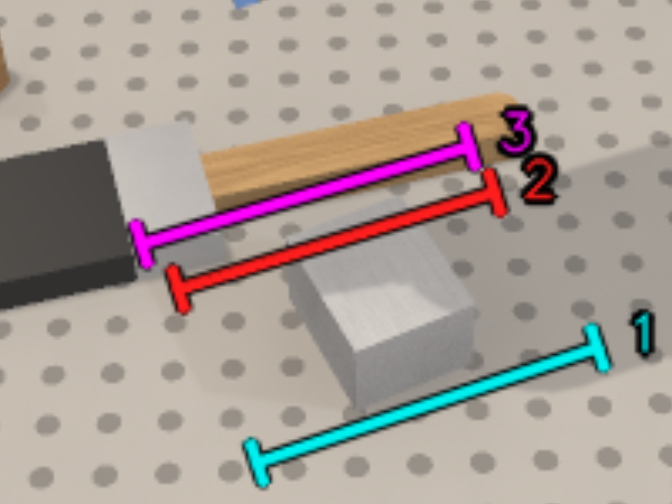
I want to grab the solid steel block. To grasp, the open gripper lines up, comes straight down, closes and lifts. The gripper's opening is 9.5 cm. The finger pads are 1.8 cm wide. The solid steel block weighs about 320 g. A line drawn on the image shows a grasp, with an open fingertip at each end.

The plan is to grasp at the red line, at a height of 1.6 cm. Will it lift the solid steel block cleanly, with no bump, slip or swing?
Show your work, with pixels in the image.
Open fingertips: (178, 289) and (494, 192)
Way in: clear.
The fingers overlap it by 1.0 cm from their tips.
Width at the pads: 3.5 cm
Once gripped, the pads press on it head-on.
Weight: about 320 g
Center of mass: (378, 300), 1.9 cm horizontally from the middle of where it's gripped
The pads can hold that.
Answer: Yes
